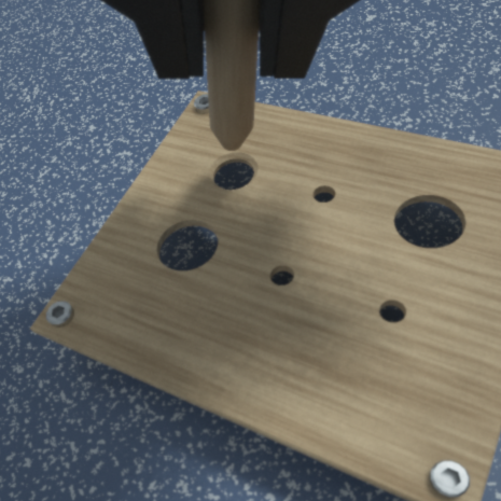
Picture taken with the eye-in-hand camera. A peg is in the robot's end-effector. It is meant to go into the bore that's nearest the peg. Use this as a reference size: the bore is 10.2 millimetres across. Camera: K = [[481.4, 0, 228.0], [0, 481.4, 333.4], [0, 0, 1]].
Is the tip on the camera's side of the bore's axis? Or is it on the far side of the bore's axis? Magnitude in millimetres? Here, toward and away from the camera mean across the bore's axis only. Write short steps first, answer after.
Tip at (231, 142), bore at (232, 170)
Gap along the axis ≈ 8.2 mm
Pushed straight in, it lands at (236, 169)
Its miss has a component of 0.2 px away from the camera
Scale that way ≈ 2.99 px/mm
Offset = 0.2 / 2.99 = 0.1 mm
Final answer: 0.1 mm to the far side
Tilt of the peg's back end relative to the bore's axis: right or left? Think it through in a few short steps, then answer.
Tip at (231, 142)
30 mm back along its center line: (231, 13)
If it were straight, that would be at (204, 5)
The difference has a component of 24.6 px right
At about 5.84 px/mm, that's 24.6 / 5.84 = 4.2 mm
Its back end leans asin(4.2 / 30) = 8° that way, so its tip points left
Final answer: right
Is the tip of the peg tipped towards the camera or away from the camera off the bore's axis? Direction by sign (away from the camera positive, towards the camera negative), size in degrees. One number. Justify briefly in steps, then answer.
If it were straight, the peg would be seen about 49° from end-on
It's seen about 43° from end-on
Its back end leans 49 - 43 = 6° towards the camera, so its tip points away from the camera
Final answer: +6
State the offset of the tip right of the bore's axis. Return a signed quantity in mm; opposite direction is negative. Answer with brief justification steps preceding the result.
Tip at (231, 142), bore at (232, 170)
Gap along the axis ≈ 8.2 mm
Pushed straight in, it lands at (236, 169)
Its miss has a component of 4.2 px right
Scale that way ≈ 4.12 px/mm
Offset = 4.2 / 4.12 = 1.0 mm
Final answer: +1.0
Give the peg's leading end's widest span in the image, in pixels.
21
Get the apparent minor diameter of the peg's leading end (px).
16
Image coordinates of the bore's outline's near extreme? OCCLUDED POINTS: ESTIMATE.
(235, 186)
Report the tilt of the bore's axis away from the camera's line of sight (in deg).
46
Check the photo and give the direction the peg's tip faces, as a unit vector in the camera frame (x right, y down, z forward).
[0.01, 0.37, 0.93]
